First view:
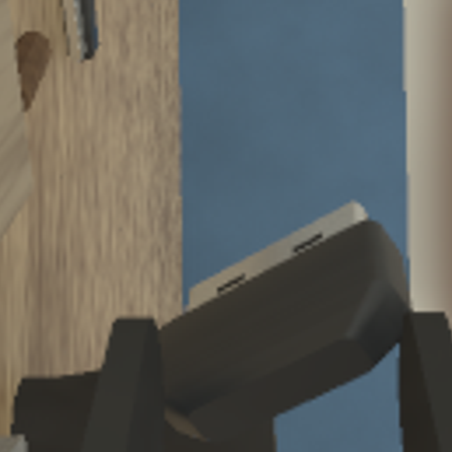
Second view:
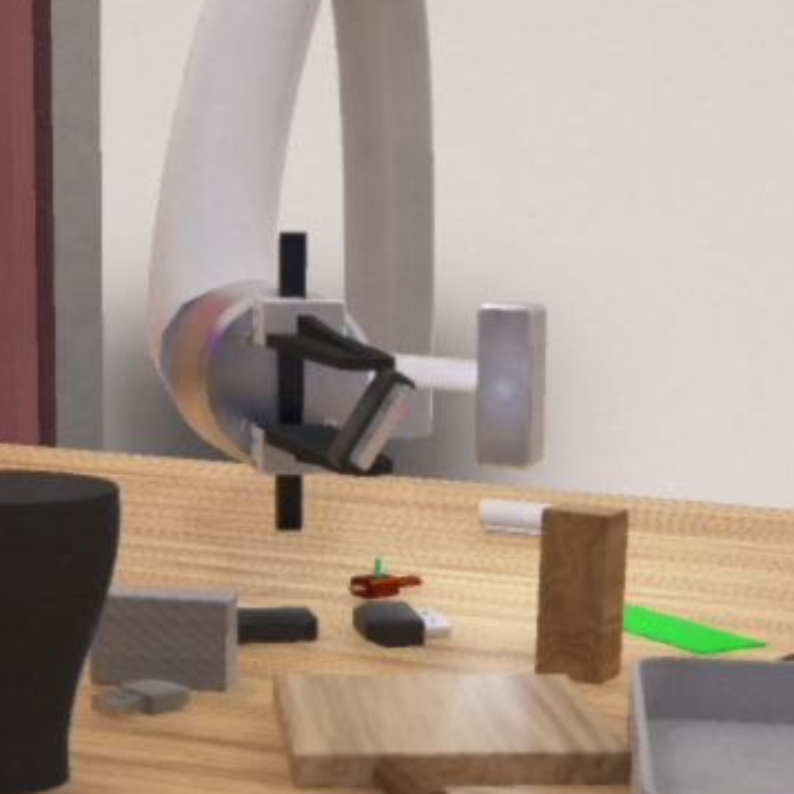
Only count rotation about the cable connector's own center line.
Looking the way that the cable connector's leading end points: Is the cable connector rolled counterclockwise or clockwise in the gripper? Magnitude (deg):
31.6 degrees counterclockwise
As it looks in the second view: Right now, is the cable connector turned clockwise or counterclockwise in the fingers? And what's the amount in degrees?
31.6 degrees clockwise
